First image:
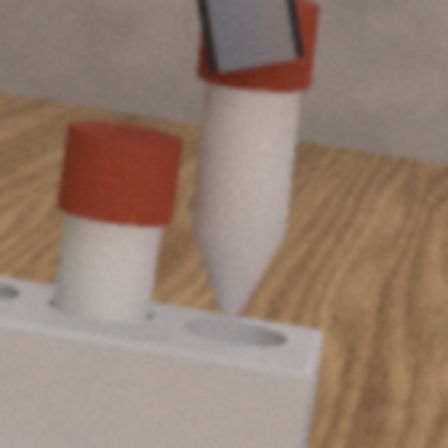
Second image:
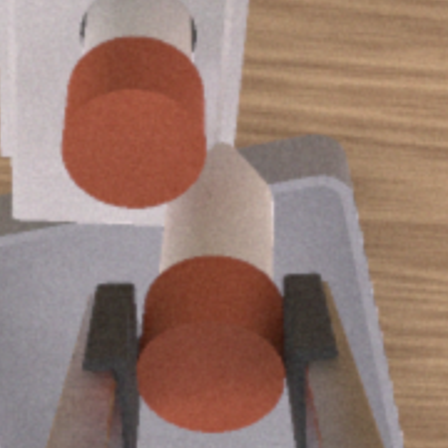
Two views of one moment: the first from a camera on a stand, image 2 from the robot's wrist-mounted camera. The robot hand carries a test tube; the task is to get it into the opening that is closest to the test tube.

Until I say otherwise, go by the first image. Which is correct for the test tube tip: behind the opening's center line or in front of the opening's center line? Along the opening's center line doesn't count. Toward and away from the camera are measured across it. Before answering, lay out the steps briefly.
The first image: tip at (229, 310), opening at (235, 332)
The second image: tip at (223, 153), opening at (133, 159)
Let g be the gap along the axis, d the offset away from the first image's camera, and s the offset to the right in the first image
s ≈ -1.5 mm
In the first image it looks 3.7 mm out along the axis: 0.98 g + 0.22 d = 3.7
In the second image it looks 14.8 mm across the axis (right is positive): 1.0 d + 0.07 s = 14.8
Solving: g = 0.4 mm, d = 14.9 mm
Answer: Behind
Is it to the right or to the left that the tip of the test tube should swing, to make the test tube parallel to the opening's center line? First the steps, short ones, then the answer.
Tip at (229, 310)
30 mm back along its center line: (246, 146)
If it were straight, that would be at (254, 145)
The difference has a component of 7.5 px to the left
At about 5.71 px/mm, that's 7.5 / 5.71 = 1.3 mm
Its rear end leans asin(1.3 / 30) = 2° that way, so its tip points to the right
Answer: Left
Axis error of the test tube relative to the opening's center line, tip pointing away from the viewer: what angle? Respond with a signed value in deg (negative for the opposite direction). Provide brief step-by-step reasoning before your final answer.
If it were straight, the test tube would be seen about 78° from end-on
It's seen about 75° from end-on
Its rear end leans 78 - 75 = 3° toward the viewer, so its tip points away from the viewer
Answer: 3
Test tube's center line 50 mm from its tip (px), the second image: (212, 350)
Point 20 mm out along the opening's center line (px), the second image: (130, 234)
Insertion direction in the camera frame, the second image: [-0.04, -0.63, 0.77]
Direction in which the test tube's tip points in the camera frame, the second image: [0.01, -0.60, 0.80]
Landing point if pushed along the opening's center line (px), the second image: (222, 151)
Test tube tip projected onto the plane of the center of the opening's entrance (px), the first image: (229, 312)
